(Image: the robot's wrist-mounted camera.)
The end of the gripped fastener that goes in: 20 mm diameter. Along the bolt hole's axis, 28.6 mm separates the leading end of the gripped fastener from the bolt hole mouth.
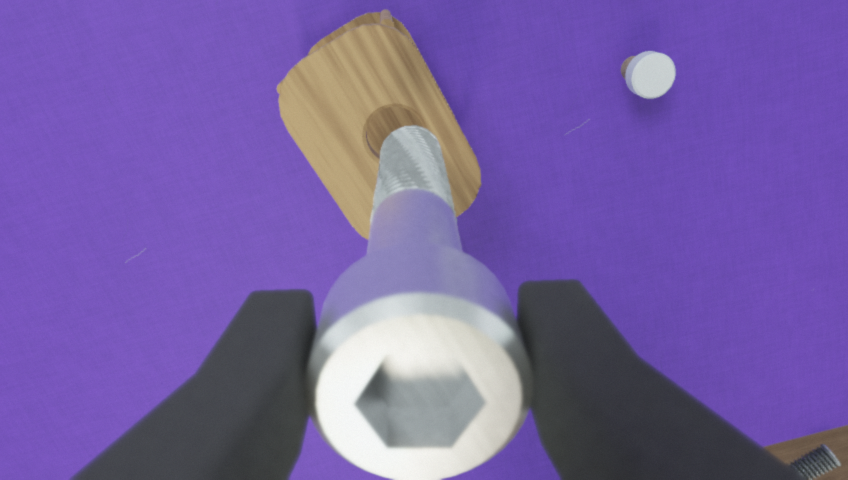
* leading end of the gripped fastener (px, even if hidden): (411, 155)
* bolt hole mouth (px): (395, 136)
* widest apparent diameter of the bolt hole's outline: 58 px
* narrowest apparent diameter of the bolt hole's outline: 57 px
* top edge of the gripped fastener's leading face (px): (411, 127)
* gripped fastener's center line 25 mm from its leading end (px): (412, 178)
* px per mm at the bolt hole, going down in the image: 2.7
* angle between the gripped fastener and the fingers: 0.0°
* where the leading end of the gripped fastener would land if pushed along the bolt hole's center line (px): (407, 133)
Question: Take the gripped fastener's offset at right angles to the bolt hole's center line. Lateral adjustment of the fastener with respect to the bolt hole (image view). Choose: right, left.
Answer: Left
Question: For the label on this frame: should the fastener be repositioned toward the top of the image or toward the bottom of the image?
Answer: Bottom
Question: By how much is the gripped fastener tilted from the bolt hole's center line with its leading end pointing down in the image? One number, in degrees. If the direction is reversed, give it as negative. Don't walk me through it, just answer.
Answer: +0.2
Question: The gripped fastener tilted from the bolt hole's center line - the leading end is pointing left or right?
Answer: right
